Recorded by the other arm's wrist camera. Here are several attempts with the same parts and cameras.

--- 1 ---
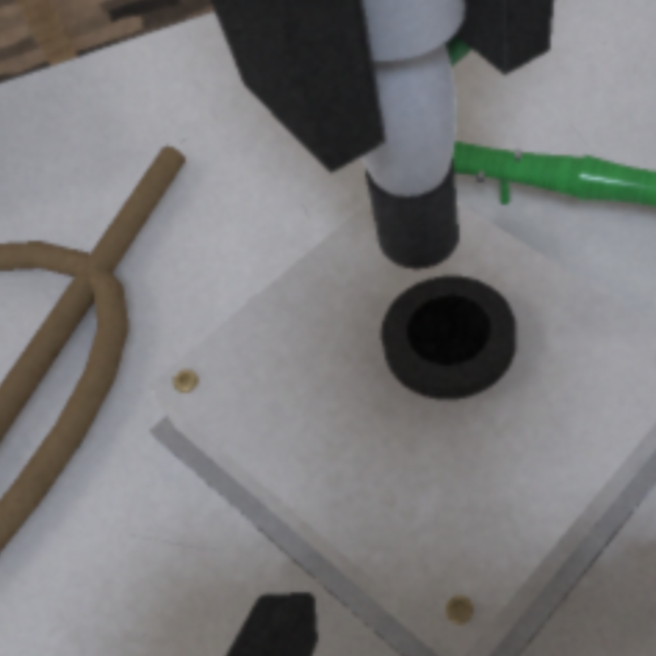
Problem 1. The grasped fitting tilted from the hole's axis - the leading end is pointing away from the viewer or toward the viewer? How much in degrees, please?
0.2° toward

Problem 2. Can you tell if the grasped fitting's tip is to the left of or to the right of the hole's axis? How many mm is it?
3.5 mm left
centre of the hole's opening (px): x=448, y=329
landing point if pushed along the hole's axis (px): x=428, y=306

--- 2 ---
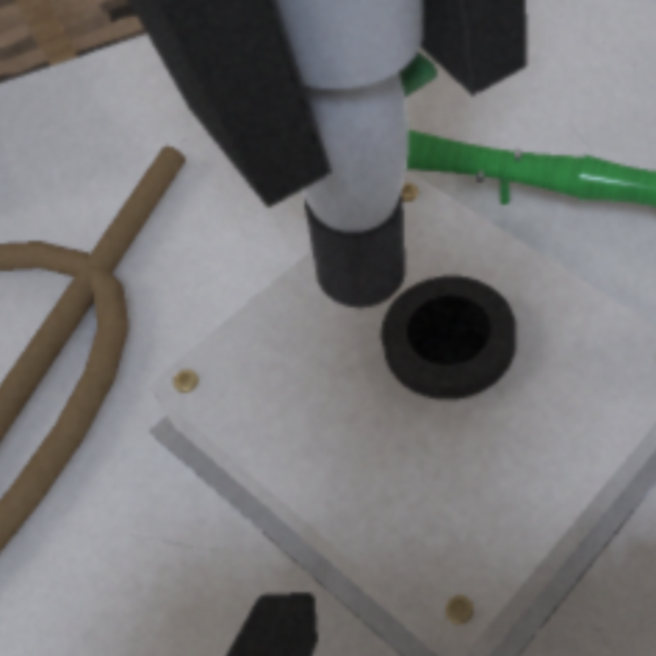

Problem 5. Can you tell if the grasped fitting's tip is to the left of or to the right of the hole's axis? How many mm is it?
14.2 mm left
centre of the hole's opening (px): x=448, y=329
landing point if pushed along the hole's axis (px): x=382, y=363

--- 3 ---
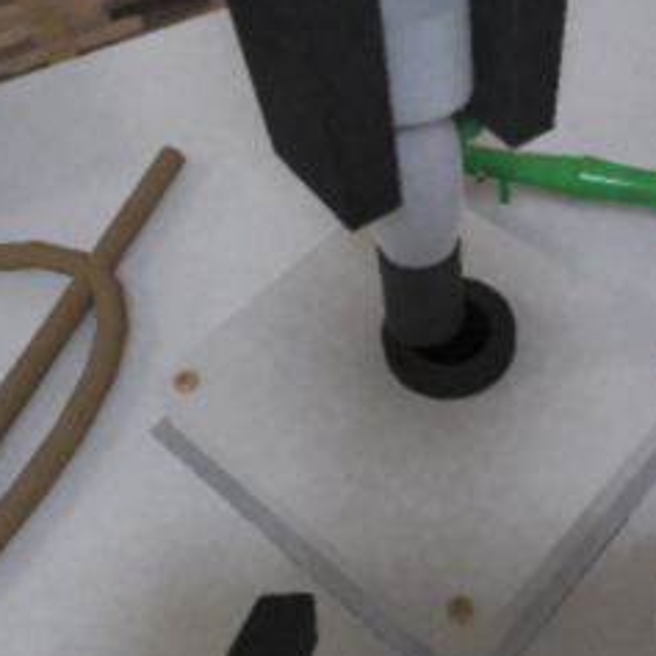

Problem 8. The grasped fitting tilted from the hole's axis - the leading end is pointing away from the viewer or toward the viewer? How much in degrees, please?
11.5° toward

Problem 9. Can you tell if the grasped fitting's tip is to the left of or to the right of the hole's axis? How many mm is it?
4.3 mm left
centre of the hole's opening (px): x=448, y=329
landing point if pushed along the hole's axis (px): x=428, y=341

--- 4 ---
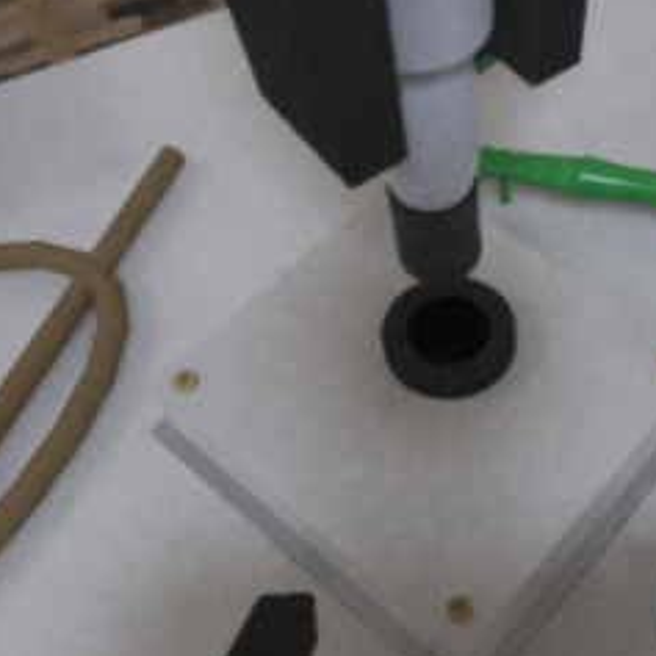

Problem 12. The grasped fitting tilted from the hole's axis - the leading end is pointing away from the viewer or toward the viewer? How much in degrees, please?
0.0°

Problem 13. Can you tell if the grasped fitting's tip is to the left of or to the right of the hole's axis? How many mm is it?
0.0 mm
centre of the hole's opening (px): x=448, y=329
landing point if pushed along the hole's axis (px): x=448, y=329

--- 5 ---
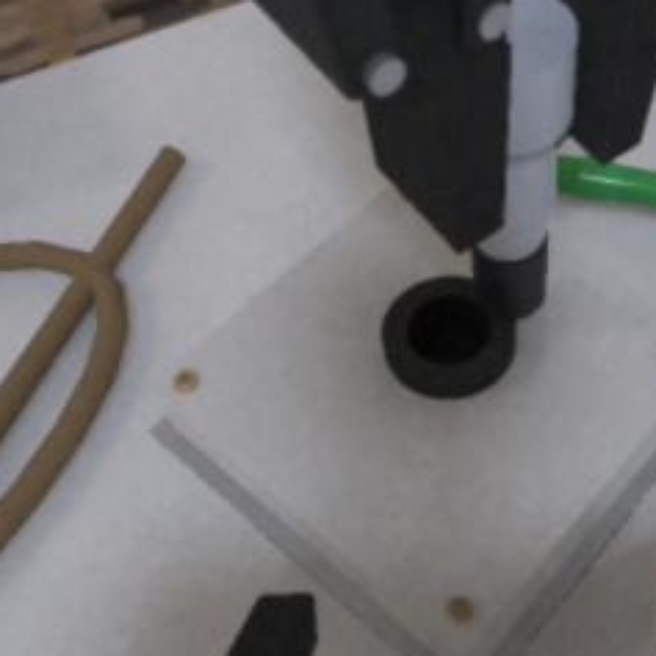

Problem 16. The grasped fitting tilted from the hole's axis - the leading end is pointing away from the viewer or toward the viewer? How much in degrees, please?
0.4° toward

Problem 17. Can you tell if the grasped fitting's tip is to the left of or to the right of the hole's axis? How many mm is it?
13.1 mm right
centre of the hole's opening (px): x=448, y=329
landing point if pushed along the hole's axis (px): x=510, y=293
